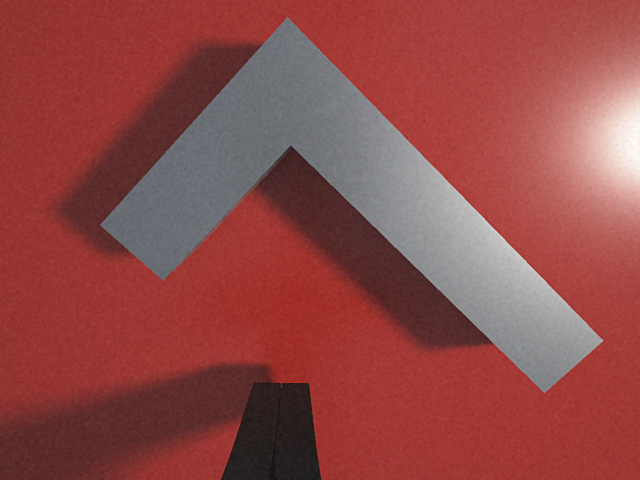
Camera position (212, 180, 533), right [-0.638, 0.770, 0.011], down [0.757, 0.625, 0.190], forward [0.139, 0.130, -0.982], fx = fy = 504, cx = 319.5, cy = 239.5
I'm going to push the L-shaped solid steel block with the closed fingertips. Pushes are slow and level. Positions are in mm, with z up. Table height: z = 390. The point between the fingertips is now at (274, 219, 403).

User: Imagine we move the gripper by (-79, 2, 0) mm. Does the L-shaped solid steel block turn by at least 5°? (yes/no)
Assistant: yes
